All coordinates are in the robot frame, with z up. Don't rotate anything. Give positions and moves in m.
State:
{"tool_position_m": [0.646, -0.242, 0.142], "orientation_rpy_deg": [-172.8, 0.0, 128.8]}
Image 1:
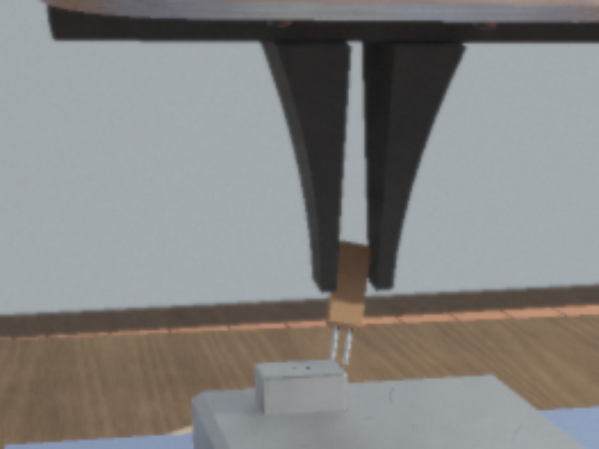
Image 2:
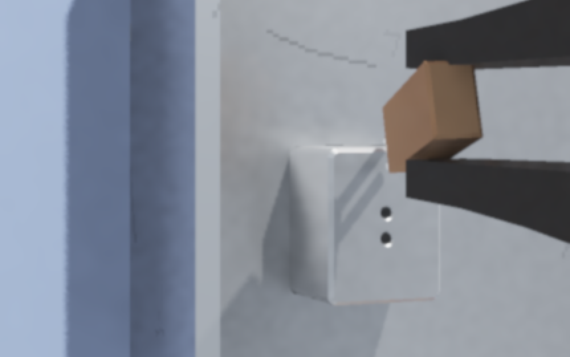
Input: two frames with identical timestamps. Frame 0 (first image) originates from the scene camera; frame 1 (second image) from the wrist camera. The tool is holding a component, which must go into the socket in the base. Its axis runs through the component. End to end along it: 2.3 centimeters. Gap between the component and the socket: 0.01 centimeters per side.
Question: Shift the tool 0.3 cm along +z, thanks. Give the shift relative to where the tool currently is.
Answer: [0.000, 0.000, 0.003]
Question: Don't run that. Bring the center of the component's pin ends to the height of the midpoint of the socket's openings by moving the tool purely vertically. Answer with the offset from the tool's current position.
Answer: [0.000, 0.000, -0.001]
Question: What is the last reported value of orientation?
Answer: [-172.8, 0.0, 128.8]
